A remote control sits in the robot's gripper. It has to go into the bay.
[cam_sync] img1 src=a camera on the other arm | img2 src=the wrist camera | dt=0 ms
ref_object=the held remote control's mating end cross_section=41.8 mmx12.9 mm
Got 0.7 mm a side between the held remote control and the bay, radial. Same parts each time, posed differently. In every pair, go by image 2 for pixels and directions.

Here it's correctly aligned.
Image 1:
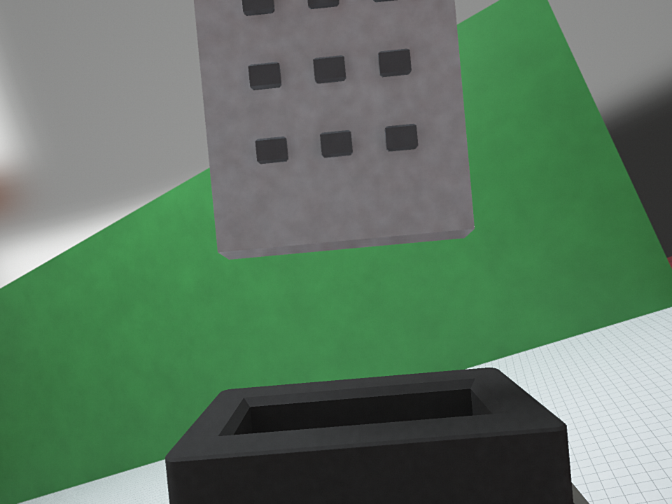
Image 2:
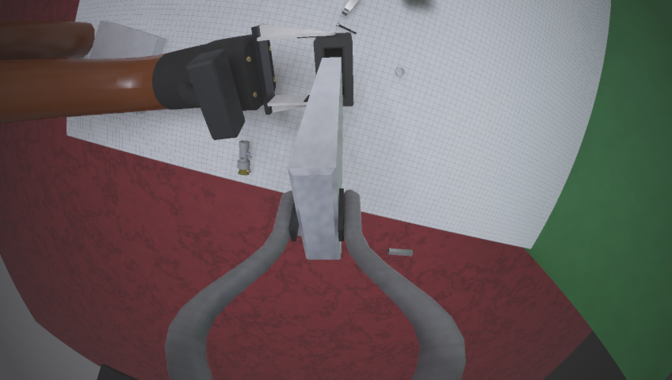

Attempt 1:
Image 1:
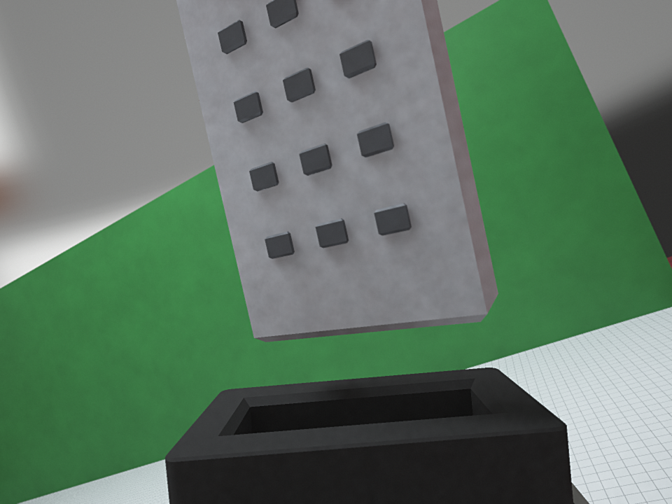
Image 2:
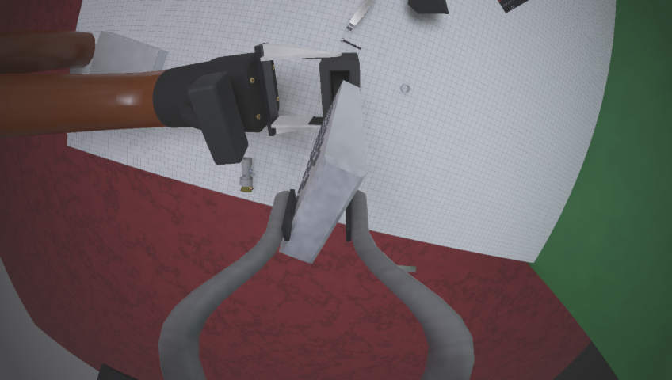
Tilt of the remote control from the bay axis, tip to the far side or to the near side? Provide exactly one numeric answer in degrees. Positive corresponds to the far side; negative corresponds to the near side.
7
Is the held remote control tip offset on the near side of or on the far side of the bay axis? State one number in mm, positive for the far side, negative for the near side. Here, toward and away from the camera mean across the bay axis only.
3.2
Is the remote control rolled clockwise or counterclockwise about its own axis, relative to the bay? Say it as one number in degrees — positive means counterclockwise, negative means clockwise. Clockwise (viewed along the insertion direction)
-27
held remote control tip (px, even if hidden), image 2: [339, 108]
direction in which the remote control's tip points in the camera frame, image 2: [0.06, -0.53, 0.84]
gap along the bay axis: 14.2 mm

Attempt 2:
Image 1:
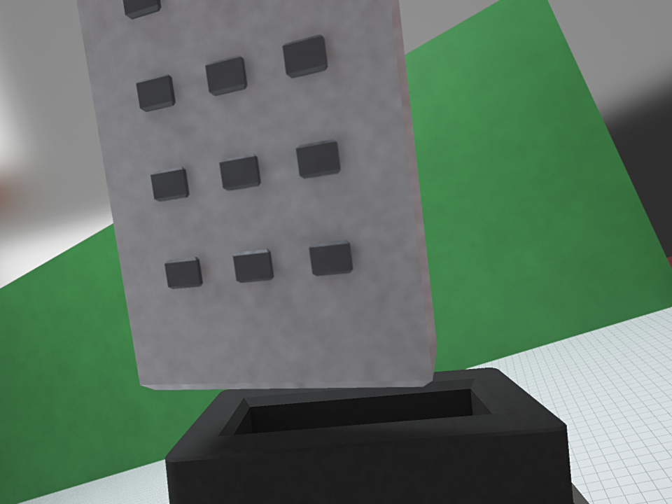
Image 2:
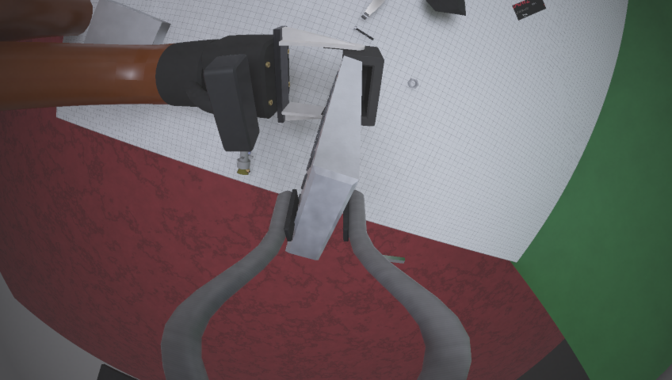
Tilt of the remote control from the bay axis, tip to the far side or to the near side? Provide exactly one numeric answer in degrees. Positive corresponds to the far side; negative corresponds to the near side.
2
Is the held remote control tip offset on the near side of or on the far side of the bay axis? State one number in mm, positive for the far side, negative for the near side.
-11.5
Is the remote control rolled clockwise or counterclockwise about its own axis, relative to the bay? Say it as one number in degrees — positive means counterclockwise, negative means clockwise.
-15
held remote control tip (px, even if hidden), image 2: [343, 84]
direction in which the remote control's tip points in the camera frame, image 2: [0.09, -0.66, 0.75]
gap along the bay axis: 10.4 mm

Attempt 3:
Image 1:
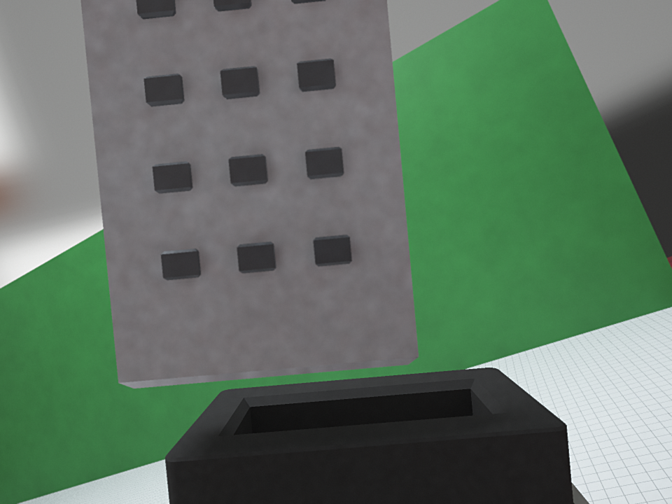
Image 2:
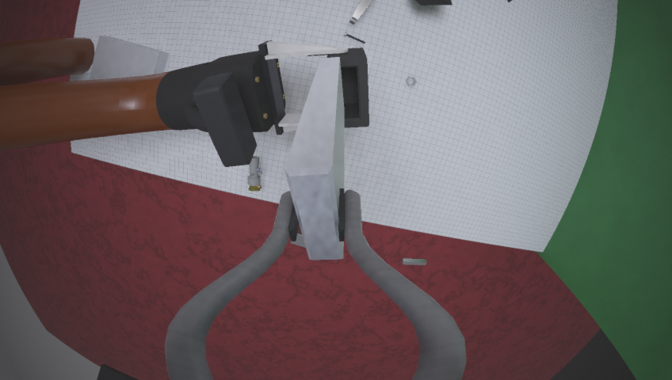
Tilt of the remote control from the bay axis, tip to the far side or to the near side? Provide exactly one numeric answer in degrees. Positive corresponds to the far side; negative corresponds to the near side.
0
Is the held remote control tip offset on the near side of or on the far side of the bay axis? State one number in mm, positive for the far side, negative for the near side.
-11.2
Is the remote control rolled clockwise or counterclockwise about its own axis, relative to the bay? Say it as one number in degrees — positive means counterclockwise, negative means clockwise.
0
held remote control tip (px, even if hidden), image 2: [333, 84]
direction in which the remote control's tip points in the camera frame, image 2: [0.03, -0.66, 0.75]
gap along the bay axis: 10.9 mm
